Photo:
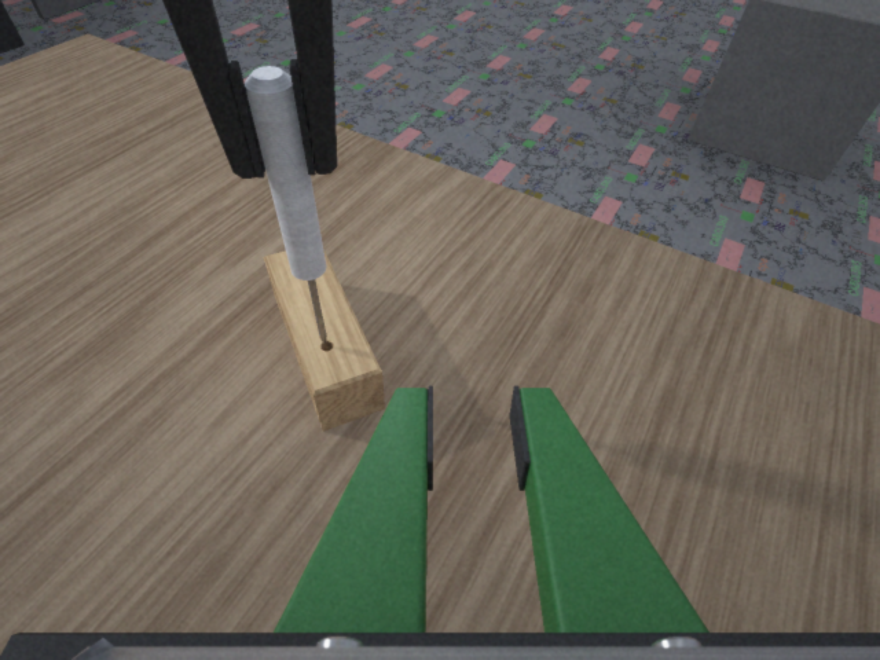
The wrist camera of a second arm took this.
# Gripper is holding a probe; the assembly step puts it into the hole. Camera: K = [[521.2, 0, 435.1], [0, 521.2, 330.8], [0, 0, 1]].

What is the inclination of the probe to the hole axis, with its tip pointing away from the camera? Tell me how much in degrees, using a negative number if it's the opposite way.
0

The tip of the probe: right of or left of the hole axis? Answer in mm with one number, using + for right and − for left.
-0.6

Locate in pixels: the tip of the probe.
(324, 343)

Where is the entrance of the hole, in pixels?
(327, 345)

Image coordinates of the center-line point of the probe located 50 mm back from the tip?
(301, 233)

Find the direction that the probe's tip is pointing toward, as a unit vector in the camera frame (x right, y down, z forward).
[-0.03, 0.64, 0.77]

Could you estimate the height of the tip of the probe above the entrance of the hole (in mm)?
1.3 mm

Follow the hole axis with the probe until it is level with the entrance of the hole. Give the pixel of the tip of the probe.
(325, 345)

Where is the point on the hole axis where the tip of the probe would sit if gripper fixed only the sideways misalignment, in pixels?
(326, 343)
